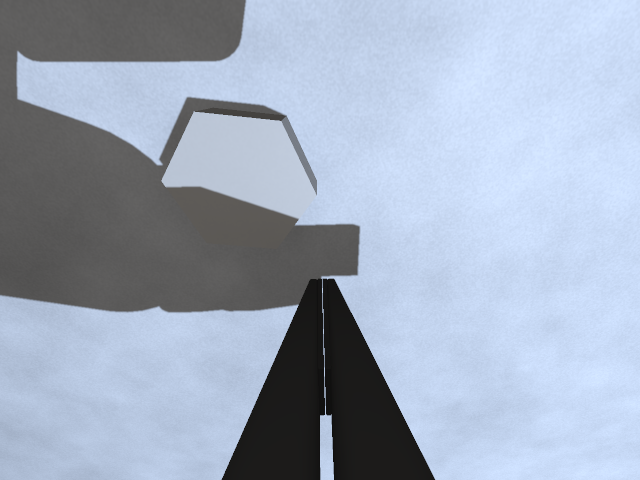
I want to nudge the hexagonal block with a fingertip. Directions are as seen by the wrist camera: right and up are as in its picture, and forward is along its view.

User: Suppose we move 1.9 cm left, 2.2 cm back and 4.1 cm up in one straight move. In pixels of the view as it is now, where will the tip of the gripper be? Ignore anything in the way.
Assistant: (246, 153)

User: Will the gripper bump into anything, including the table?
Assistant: Yes.
